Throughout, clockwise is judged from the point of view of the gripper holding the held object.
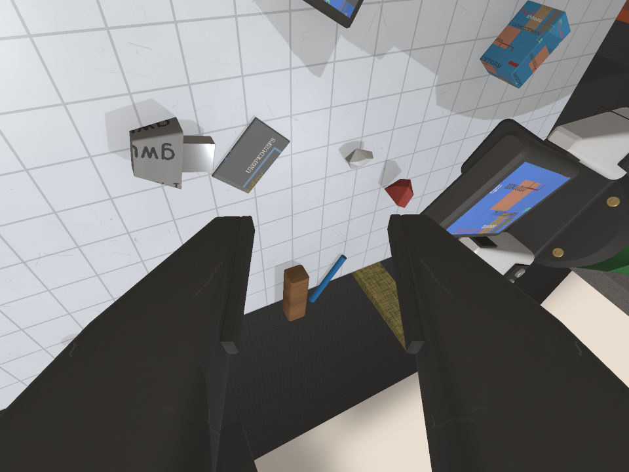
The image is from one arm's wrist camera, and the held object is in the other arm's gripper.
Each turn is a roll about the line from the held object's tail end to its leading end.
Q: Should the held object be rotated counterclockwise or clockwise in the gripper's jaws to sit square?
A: Clockwise
